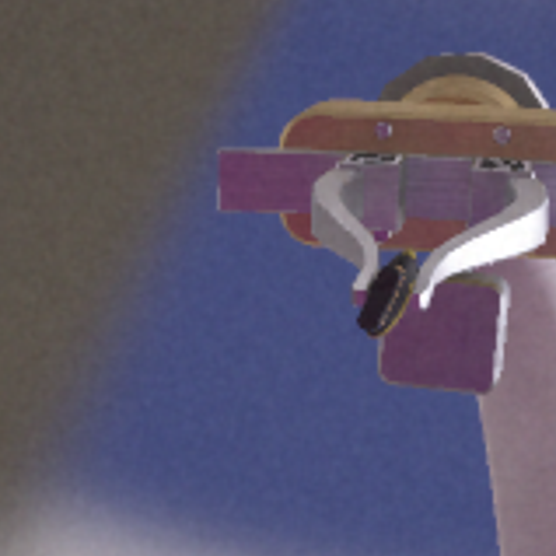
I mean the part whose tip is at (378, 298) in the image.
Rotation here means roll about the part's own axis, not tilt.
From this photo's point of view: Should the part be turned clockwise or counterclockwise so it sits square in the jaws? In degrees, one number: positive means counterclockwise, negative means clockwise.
22
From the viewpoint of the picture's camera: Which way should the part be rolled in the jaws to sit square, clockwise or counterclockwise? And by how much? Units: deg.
22° counterclockwise
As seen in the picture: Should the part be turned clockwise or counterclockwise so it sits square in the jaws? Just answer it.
counterclockwise
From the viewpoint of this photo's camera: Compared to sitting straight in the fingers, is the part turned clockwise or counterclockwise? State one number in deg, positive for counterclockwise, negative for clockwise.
-22
